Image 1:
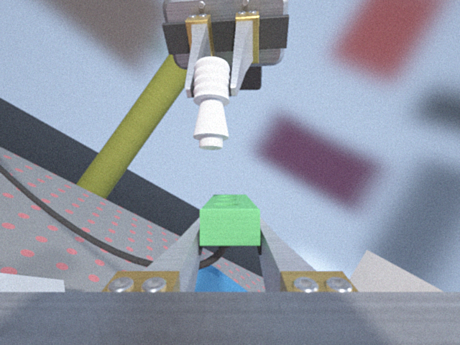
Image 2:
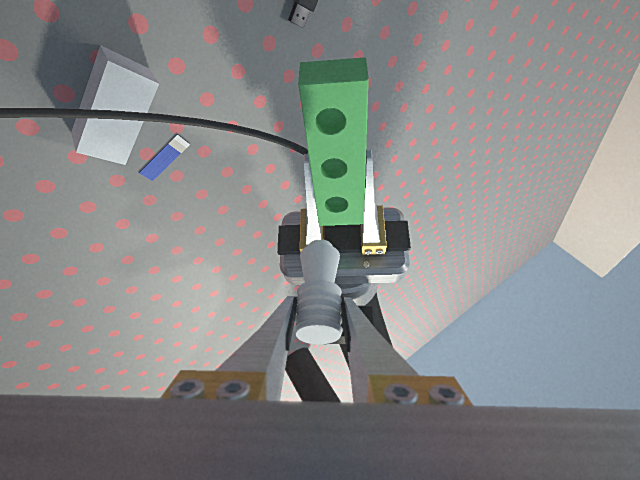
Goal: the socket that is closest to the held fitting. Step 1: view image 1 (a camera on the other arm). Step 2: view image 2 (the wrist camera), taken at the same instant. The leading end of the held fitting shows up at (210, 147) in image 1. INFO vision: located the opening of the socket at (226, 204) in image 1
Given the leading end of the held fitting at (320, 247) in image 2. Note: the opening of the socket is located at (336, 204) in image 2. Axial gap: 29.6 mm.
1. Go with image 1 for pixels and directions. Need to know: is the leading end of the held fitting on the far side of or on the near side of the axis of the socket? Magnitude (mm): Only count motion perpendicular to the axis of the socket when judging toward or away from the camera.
3.6 mm to the far side

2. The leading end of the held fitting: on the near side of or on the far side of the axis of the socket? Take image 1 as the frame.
Far side

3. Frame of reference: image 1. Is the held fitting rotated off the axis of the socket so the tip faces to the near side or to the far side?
Near side
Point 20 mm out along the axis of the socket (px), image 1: (226, 165)
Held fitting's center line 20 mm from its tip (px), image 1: (211, 111)
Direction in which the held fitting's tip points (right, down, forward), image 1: [-0.01, 0.99, -0.10]
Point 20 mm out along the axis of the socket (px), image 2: (336, 234)
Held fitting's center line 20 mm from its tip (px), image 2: (319, 281)
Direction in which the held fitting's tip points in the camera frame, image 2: [0.02, -0.77, 0.64]
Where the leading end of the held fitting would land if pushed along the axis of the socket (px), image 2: (320, 201)
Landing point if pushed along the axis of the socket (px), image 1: (210, 203)

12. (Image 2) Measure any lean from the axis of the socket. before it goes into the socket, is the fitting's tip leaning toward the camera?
no

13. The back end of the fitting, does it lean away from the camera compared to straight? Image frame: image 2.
No
